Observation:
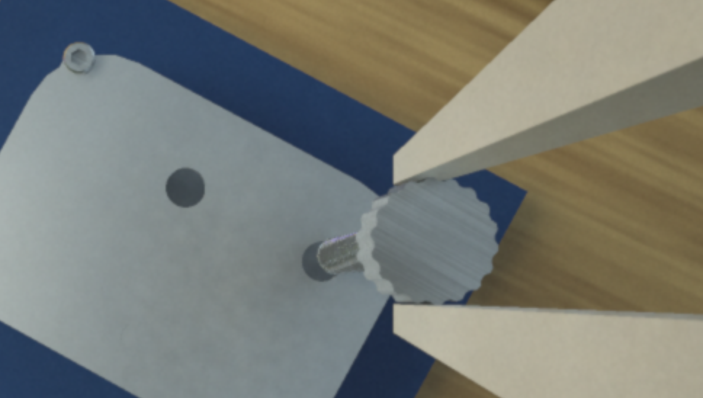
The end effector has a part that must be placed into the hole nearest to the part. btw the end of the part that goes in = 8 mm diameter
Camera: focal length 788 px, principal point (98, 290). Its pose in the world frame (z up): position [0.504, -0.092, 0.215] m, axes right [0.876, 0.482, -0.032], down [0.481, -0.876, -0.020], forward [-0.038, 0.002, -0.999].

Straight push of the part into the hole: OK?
Not yet. Shift the part 2.4 mm left and 1.2 mm down in the image. Then push it straight in.
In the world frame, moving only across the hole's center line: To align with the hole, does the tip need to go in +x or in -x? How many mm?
-x, 1.6 mm
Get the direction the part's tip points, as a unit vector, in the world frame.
[-0.04, 0.00, -1.00]
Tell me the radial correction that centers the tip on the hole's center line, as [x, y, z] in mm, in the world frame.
[-1.6, -2.2, 0.0]
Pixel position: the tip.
(335, 255)
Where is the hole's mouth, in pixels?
(322, 261)
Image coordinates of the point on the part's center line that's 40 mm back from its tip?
(409, 244)
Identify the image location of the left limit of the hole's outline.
(301, 261)
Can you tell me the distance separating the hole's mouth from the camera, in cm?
17.5 cm
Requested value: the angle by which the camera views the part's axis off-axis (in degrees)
16.9°
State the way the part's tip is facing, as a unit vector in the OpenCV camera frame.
[0.00, 0.00, 1.00]
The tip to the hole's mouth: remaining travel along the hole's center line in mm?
Unclear when looking along the axis: roughly 0 to 5 mm. A side view would help.
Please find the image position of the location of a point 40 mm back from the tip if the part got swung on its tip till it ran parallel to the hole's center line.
(401, 239)
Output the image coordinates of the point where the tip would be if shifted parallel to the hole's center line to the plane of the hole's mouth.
(333, 256)
